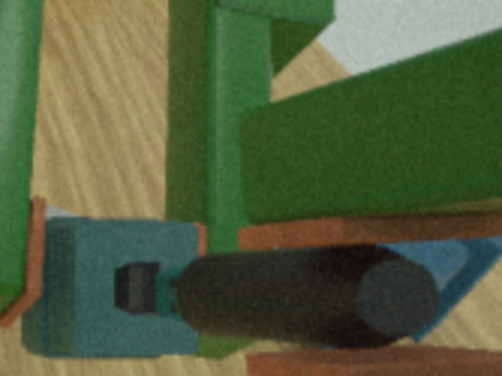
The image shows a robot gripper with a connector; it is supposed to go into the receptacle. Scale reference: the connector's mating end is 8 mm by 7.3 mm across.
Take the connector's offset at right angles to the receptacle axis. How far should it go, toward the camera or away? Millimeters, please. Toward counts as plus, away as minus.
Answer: +1.1 mm
